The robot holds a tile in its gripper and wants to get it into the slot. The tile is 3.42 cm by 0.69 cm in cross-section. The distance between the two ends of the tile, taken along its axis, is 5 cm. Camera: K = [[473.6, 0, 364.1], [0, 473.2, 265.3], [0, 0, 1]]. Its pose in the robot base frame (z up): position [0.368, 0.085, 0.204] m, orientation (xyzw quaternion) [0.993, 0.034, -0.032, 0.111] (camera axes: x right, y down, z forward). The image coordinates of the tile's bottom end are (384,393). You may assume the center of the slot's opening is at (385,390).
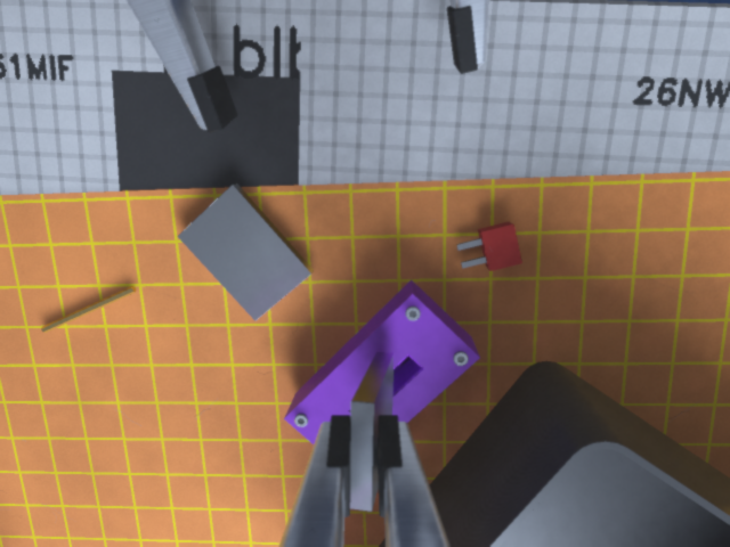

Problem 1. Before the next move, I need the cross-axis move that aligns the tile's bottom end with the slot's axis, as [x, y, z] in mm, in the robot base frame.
[0.4, -1.7, 0.0]
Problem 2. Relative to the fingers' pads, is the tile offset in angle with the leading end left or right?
Right
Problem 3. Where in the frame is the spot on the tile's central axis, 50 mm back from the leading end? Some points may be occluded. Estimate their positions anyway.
(361,456)
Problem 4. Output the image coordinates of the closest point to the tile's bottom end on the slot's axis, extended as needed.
(385,397)
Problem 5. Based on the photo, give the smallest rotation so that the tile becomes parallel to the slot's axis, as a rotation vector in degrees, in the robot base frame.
[6, 6, 0]
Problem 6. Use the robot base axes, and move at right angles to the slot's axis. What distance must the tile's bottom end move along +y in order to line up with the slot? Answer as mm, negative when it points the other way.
-2
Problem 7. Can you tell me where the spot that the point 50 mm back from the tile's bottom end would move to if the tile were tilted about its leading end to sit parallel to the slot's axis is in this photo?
(379,473)
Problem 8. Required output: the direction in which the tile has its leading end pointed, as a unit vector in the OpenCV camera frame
[0.18, -0.11, 0.98]
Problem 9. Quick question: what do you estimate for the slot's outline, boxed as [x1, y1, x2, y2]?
[350, 356, 422, 422]
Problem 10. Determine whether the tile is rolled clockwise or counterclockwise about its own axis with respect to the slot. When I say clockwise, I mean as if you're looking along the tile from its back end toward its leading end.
Counterclockwise
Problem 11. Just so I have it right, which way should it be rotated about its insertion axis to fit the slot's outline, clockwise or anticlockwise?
Clockwise
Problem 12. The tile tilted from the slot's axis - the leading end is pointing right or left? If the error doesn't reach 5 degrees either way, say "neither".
Right
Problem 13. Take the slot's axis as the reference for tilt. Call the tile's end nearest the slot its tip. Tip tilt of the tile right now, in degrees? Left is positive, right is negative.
-6°
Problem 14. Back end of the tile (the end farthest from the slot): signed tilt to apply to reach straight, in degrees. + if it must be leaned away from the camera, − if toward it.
6°
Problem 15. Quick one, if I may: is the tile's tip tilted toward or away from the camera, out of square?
Away
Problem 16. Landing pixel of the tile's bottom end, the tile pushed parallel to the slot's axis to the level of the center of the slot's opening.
(384,386)
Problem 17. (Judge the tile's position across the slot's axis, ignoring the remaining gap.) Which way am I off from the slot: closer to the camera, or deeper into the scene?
Closer to the camera.
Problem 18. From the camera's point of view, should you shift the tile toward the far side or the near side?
The far side
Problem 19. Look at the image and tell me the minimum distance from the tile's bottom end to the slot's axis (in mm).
2 mm
